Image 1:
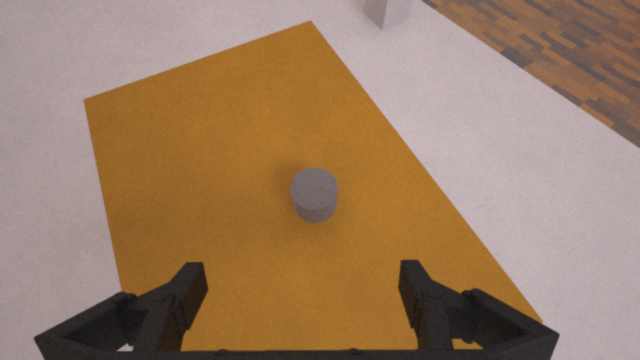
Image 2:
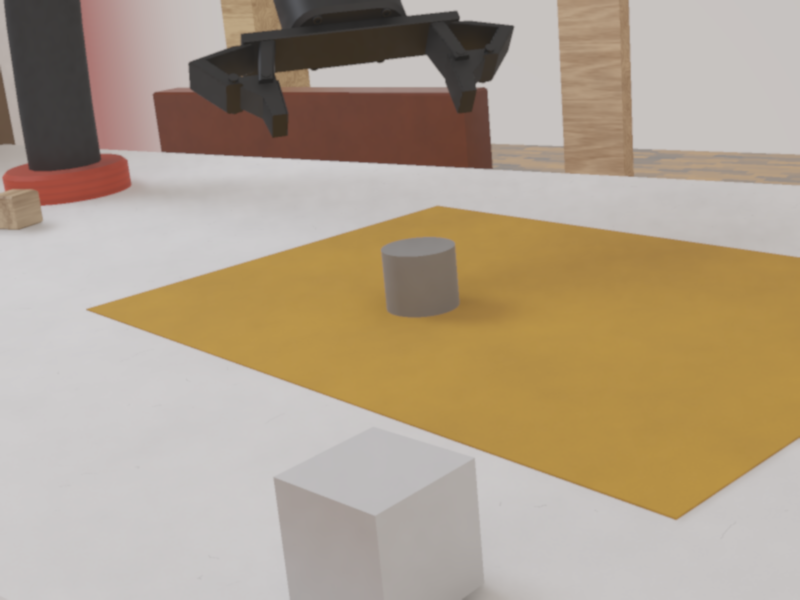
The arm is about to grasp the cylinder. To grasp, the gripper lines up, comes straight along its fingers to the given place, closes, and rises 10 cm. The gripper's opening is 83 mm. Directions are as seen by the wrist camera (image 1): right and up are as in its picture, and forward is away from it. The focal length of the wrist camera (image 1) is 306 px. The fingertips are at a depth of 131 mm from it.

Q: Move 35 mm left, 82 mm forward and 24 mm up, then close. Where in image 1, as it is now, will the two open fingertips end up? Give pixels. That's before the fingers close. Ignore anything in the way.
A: [199, 204] and [318, 203]

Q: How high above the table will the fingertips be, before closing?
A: 14 mm

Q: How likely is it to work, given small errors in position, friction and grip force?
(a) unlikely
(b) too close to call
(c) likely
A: a
